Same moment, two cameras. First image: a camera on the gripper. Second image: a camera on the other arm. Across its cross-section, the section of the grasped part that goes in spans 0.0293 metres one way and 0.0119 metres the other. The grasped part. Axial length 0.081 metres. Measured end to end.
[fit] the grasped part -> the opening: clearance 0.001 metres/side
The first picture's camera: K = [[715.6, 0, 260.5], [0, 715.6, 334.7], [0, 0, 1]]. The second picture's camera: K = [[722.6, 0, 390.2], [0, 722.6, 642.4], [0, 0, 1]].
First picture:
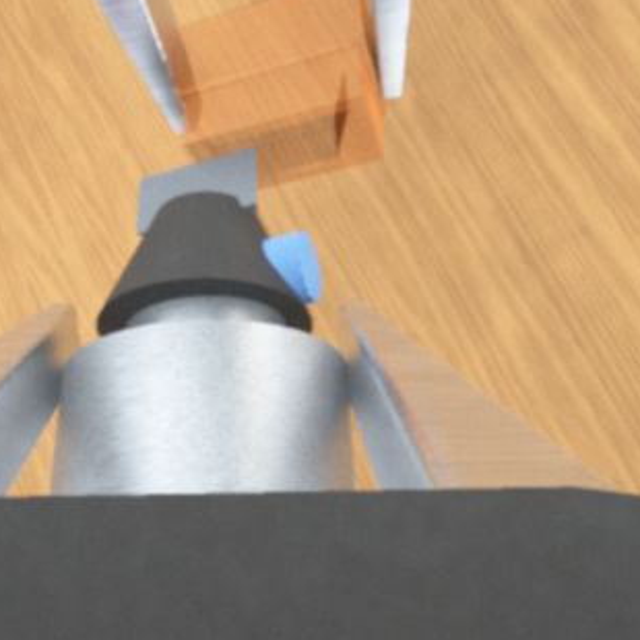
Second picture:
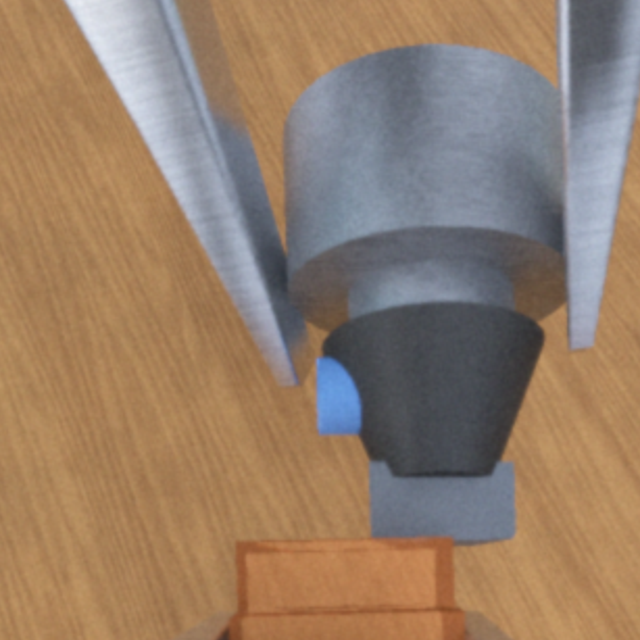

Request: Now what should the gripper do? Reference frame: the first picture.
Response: Move the grasped part 17.8 mm to the right and 8.5 mm toward the viewer. Then slide it straight in.
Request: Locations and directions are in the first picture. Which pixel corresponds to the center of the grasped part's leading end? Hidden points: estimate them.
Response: (207, 177)
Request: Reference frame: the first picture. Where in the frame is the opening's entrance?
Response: (285, 151)
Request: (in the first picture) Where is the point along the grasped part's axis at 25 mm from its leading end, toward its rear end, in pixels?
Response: (206, 270)
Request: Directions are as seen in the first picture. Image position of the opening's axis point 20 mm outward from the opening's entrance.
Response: (288, 227)
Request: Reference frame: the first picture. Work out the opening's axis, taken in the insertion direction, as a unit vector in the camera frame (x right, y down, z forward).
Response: [-0.02, -0.90, 0.43]
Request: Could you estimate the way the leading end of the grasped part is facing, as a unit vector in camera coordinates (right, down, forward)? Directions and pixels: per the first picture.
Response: [-0.02, -0.90, 0.43]
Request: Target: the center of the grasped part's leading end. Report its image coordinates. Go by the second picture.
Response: (438, 543)
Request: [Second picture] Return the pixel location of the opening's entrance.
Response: (343, 545)
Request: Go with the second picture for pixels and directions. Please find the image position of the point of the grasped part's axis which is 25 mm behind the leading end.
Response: (434, 421)
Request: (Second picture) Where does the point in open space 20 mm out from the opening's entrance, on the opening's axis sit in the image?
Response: (339, 445)
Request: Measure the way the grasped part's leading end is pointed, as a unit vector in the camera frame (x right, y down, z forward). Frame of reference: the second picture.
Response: [0.03, 1.00, 0.02]
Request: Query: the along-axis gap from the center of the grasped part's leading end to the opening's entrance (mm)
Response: 0.1
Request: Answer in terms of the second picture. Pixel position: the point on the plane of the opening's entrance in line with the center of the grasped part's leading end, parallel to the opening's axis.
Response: (438, 544)
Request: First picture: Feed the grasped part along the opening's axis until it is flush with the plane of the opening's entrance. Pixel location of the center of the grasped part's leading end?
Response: (207, 176)
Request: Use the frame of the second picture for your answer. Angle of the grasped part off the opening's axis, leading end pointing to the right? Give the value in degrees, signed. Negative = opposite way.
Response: 0
